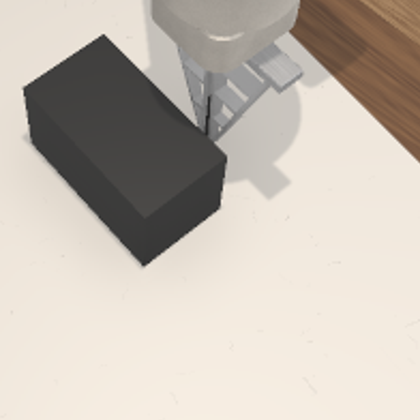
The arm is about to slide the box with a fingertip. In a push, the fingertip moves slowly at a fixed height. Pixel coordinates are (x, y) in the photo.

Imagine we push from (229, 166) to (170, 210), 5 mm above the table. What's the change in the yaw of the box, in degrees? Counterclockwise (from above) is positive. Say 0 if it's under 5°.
-20
